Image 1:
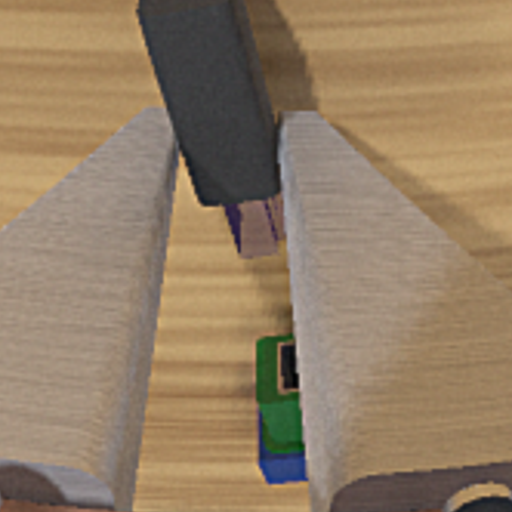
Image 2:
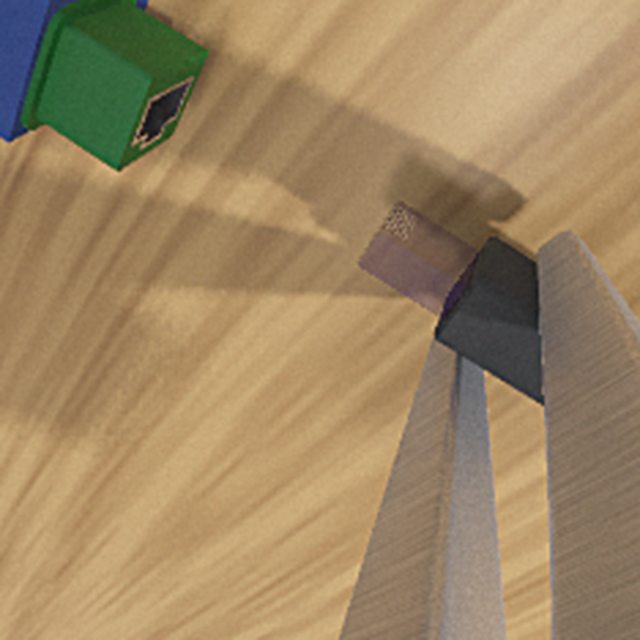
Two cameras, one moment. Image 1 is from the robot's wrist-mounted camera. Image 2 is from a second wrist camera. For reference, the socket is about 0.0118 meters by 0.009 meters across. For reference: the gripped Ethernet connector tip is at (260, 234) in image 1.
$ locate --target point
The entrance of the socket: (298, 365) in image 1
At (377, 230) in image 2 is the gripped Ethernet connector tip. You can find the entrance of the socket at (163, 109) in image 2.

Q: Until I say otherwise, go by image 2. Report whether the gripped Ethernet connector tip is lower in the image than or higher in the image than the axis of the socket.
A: higher

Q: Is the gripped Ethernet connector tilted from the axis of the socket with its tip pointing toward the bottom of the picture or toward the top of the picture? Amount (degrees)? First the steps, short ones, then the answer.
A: Tip at (377, 230)
20 mm back along its center line: (490, 302)
If it were straight, that would be at (490, 302)
The difference has a component of 0.0 px toward the bottom of the picture
At about 6.64 px/mm, that's 0.0 / 6.64 = 0.0 mm
Its rear end leans asin(0.0 / 20) = 0° that way
Answer: 0°

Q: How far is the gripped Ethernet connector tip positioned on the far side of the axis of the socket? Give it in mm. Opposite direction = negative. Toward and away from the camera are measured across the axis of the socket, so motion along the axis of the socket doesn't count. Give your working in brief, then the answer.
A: Image 2: tip at (377, 230), socket at (163, 109)
Image 1: tip at (260, 234), socket at (298, 365)
Let g be the gap along the axis, d the offset away from image 2's camera, and s the offset downward in image 2
s ≈ -1.7 mm
In image 2 it looks 35.8 mm out along the axis: 0.95 g + 0.31 d = 35.8
In image 1 it looks 0.6 mm across the axis (right is positive): 0.67 d + 0.74 s = 0.6
Solving: g = 36.8 mm, d = 2.8 mm
Answer: 2.8
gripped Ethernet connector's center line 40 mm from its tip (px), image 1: (205, 53)
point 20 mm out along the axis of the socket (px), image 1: (279, 306)
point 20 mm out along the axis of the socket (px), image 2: (274, 178)
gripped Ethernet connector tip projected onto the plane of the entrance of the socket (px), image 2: (174, 102)
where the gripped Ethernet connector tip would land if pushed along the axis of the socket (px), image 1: (297, 352)
